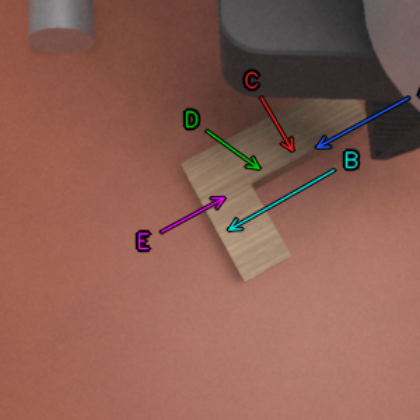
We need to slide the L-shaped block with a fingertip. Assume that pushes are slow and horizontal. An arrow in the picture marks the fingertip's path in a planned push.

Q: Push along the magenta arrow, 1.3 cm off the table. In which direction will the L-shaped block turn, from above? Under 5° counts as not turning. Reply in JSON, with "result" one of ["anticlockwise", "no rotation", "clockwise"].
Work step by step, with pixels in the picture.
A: The push goes from (161, 232) to (223, 198).
In the picture, it goes mostly right.
The center of mass is at (266, 173).
The push's line passes through the center of mass.
Pushing right, through the center of mass, slides it with almost no turn.
Answer: {"result": "no rotation"}
